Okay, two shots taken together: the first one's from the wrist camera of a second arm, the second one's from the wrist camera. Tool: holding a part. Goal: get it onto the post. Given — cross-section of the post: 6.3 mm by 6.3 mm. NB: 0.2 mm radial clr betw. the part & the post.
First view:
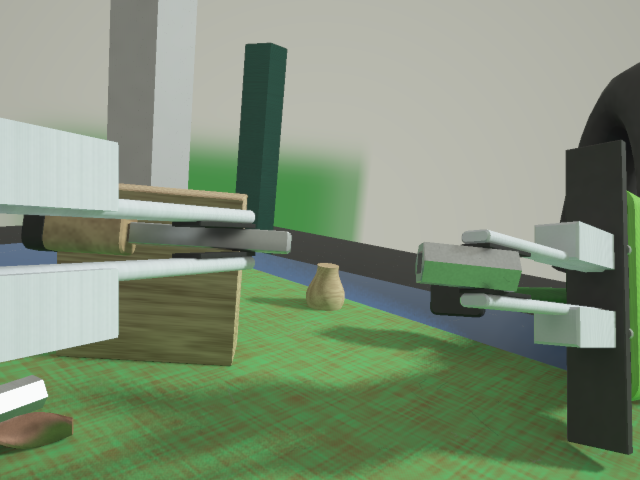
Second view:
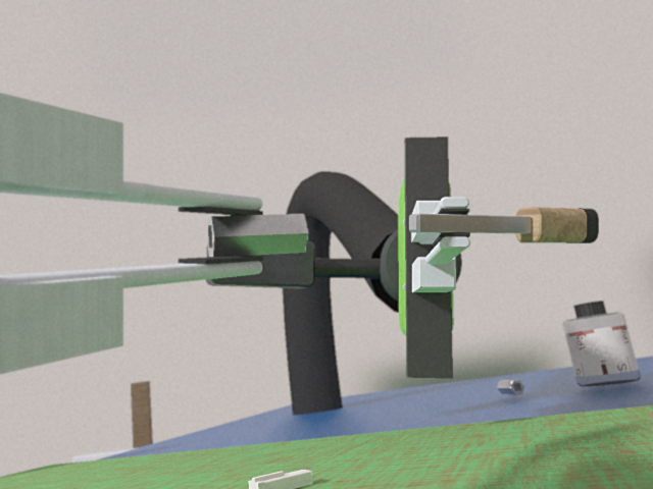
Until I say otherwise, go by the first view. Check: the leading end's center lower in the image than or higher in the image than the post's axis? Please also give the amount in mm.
Lower, 3.5 mm
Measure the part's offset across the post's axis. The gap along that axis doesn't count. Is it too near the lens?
Yes
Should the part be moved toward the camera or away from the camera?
away from the camera
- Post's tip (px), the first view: [290, 243]
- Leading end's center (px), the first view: [419, 262]
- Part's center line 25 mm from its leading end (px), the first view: [502, 271]
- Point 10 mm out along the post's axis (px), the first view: [323, 245]
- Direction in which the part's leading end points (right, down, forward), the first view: [-0.99, -0.10, 0.00]
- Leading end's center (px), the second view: [301, 233]
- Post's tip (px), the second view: [412, 223]
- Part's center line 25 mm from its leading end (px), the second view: [221, 236]
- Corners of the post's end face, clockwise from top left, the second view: [408, 215], [416, 215], [416, 230], [408, 231]
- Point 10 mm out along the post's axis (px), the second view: [386, 222]
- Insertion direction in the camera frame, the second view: [0.93, 0.00, 0.37]
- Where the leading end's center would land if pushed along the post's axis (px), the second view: [410, 234]
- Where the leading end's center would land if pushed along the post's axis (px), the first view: [289, 254]
